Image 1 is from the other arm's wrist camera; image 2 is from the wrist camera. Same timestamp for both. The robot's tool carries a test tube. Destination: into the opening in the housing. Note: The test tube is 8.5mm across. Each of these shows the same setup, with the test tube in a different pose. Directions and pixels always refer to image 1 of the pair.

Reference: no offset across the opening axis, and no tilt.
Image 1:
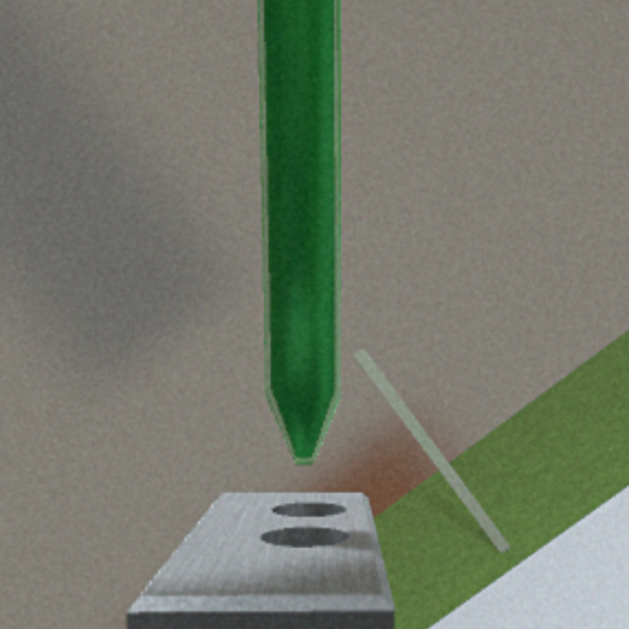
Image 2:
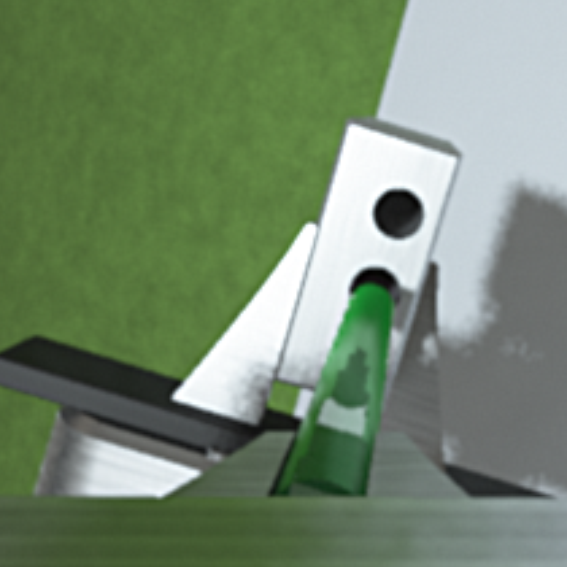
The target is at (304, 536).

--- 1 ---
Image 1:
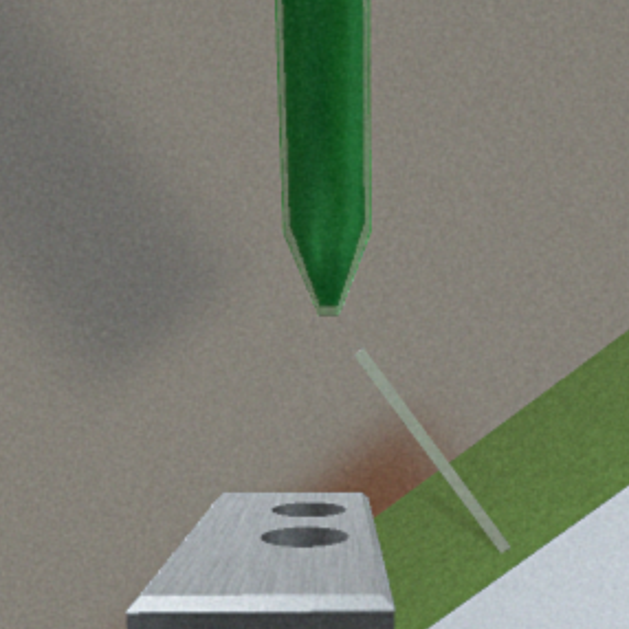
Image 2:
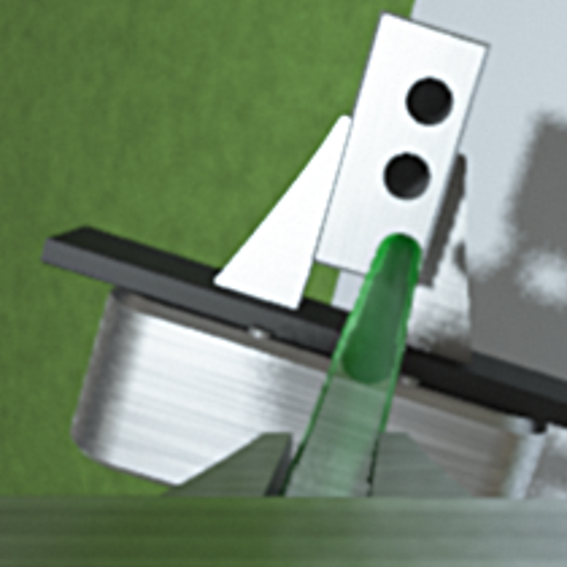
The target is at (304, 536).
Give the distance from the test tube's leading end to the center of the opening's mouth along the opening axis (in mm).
24.7 mm

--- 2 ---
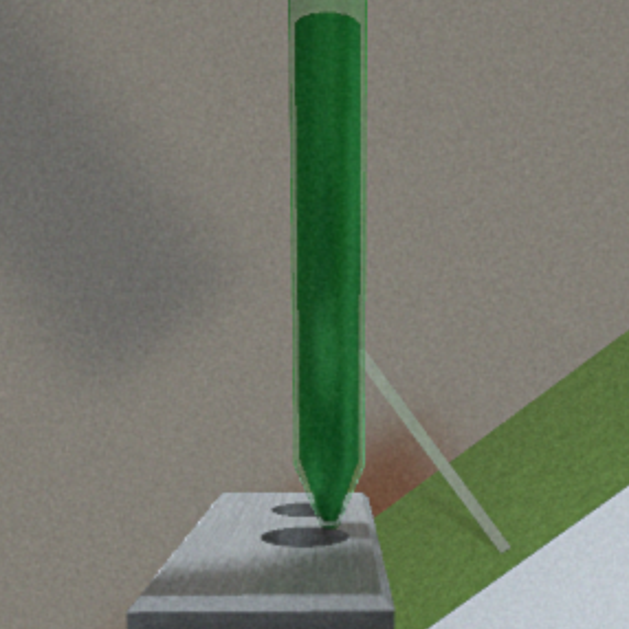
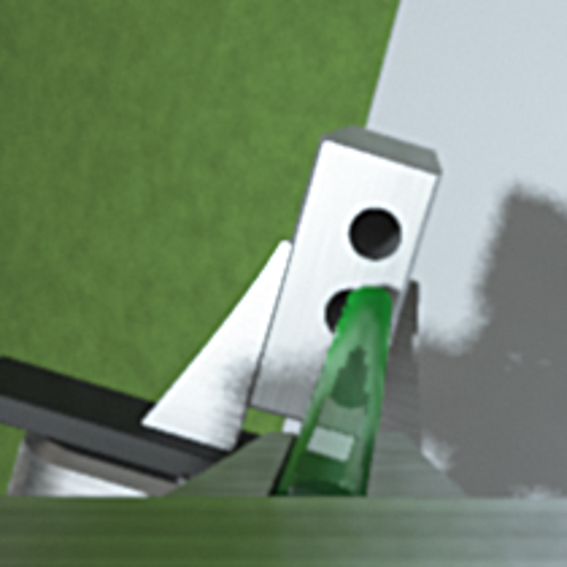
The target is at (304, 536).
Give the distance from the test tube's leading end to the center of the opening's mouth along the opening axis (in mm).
0.2 mm

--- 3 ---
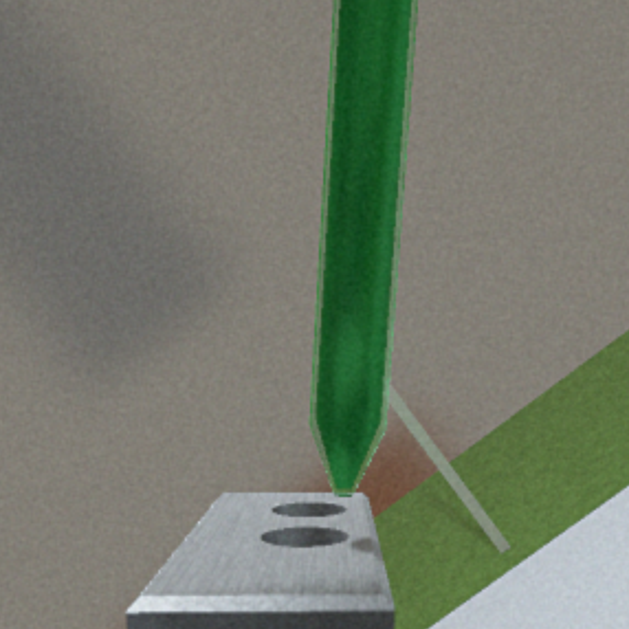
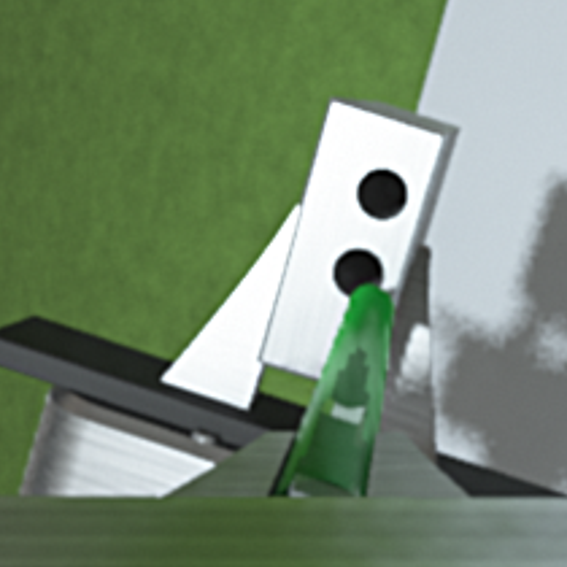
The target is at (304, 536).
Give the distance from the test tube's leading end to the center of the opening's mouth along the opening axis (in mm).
5.4 mm
